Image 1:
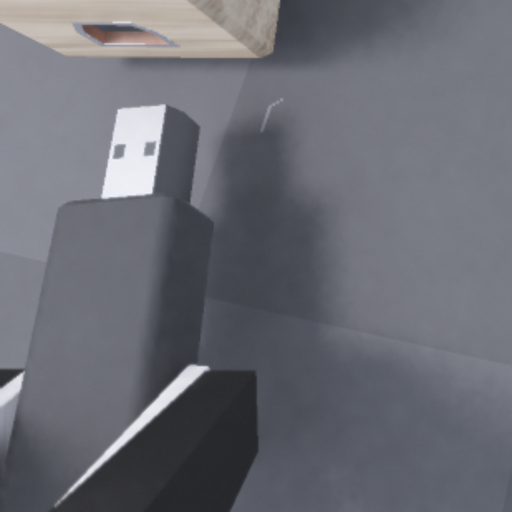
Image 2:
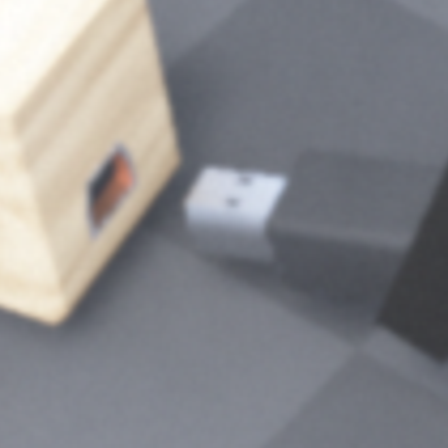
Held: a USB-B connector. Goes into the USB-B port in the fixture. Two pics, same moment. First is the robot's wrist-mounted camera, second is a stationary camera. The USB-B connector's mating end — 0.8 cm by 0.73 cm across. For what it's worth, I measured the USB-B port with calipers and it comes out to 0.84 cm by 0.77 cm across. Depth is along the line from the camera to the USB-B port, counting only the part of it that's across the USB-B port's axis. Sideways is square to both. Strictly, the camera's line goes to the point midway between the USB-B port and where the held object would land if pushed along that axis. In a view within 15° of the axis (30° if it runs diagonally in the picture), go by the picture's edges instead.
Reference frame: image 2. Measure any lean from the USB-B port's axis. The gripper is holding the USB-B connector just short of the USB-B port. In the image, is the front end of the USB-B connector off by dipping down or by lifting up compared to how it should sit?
down

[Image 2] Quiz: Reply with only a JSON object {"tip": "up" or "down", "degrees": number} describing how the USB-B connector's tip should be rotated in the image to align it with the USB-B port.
{"tip": "up", "degrees": 10}

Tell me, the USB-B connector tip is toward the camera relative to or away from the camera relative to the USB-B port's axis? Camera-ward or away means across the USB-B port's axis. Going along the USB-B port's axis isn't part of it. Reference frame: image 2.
away

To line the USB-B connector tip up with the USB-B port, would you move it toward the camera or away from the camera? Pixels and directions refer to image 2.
toward

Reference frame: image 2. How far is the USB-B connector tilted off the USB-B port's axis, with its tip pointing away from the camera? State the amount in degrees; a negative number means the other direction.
4
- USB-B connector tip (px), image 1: (155, 116)
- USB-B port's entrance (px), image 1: (122, 34)
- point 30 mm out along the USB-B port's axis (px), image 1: (71, 288)
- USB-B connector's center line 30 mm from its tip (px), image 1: (114, 376)
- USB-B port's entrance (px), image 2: (108, 187)
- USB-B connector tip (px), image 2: (203, 206)
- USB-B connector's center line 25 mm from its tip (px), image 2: (397, 233)
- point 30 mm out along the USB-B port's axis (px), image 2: (339, 267)
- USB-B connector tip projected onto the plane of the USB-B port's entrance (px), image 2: (132, 181)
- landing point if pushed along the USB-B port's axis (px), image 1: (169, 43)

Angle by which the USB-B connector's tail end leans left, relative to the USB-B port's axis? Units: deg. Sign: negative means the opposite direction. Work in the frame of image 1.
-1

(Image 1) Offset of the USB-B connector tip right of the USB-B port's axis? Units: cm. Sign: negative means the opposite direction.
0.54
